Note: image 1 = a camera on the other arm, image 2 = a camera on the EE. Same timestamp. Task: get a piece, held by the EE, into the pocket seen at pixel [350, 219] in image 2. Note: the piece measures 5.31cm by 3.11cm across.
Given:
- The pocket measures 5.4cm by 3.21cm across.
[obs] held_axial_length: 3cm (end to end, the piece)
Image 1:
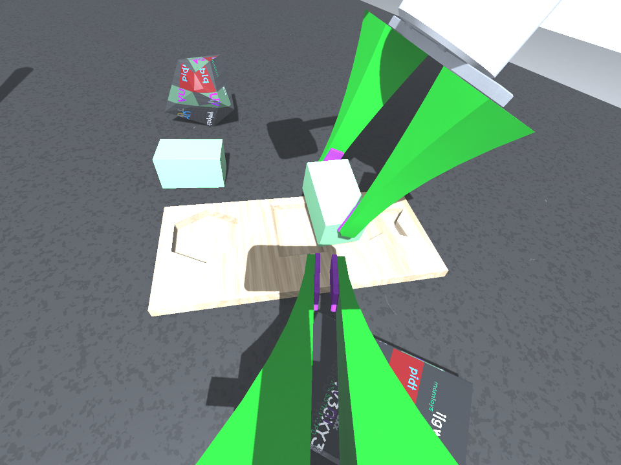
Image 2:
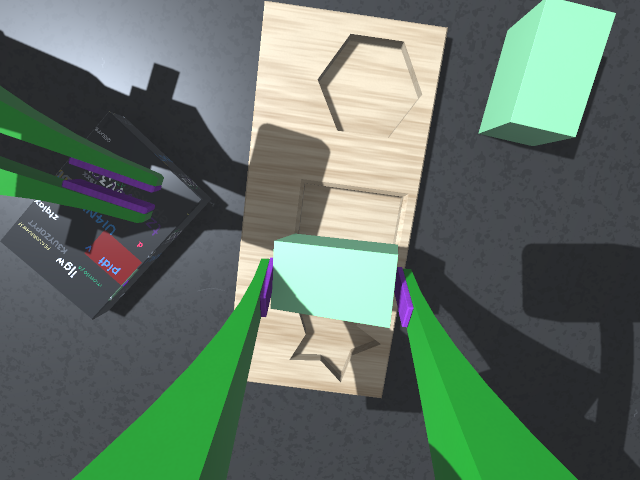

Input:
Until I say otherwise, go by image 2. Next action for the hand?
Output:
Tilt the piece's tail end 13 degrees to the right, pivoting on its leading end. Turn it 3 degrees clockwise, as seen from its tail end. Shift the piece 5 mm to the right and 24 mm toward the top of the picture. Then slide it straight in.
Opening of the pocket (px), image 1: [296, 225]
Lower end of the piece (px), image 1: [329, 213]
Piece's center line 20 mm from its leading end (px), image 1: [334, 198]
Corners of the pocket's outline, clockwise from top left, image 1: [272, 204], [310, 201], [324, 249], [281, 254]
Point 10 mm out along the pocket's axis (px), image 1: [297, 216]
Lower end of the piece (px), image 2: [342, 268]
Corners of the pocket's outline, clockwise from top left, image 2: [304, 183], [404, 196], [394, 255], [297, 242]
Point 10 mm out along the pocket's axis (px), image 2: [351, 221]
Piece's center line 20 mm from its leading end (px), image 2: [335, 277]
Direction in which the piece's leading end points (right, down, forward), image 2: [0.23, -0.12, 0.96]
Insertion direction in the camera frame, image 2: [0.00, -0.15, 0.99]
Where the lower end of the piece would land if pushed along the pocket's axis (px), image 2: [340, 263]
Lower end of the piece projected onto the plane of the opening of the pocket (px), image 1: [327, 224]
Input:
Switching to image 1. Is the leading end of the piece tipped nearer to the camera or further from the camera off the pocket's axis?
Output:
Further
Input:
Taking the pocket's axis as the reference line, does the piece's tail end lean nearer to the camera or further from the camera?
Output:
Nearer
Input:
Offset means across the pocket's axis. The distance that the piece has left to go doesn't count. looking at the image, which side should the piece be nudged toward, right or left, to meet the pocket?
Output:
left
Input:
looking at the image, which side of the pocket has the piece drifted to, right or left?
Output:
right
